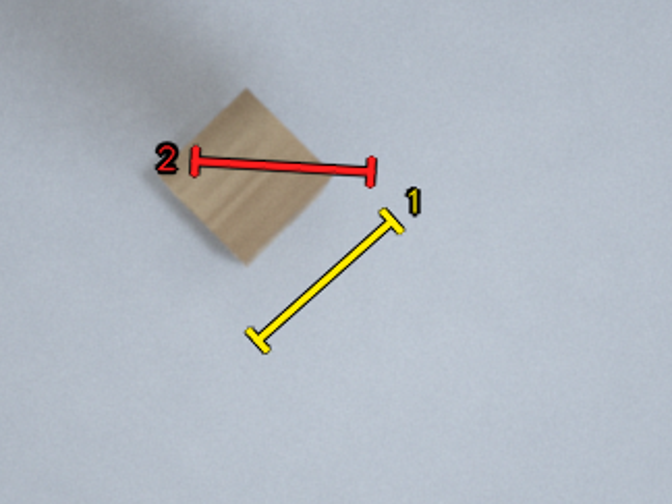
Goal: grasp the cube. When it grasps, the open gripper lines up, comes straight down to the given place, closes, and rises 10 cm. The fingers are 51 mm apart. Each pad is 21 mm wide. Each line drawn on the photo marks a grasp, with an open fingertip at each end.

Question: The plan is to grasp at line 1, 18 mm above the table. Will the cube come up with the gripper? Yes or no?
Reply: No
